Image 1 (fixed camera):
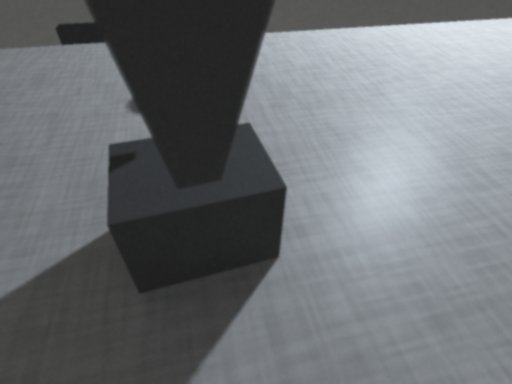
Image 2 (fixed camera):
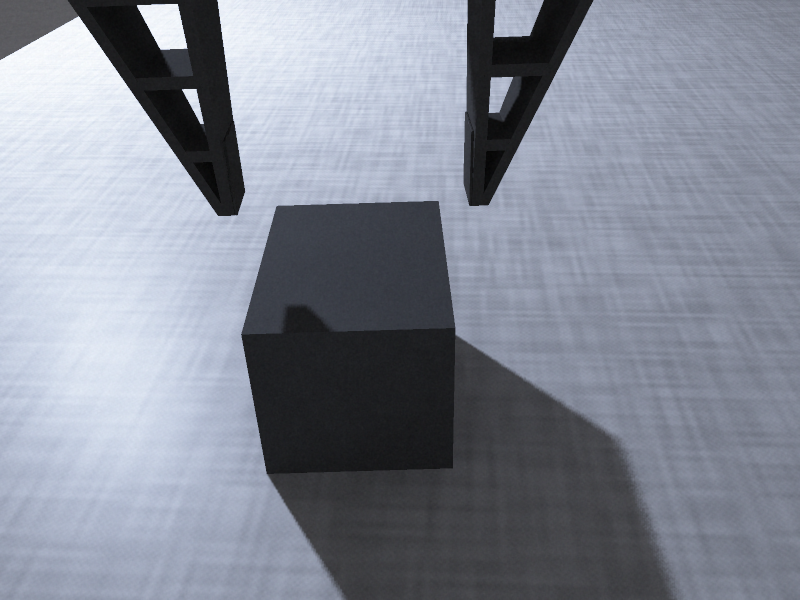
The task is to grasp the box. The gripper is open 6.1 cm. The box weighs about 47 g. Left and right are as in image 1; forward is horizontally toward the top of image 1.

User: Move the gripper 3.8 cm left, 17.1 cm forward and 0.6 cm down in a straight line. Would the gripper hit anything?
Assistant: No.
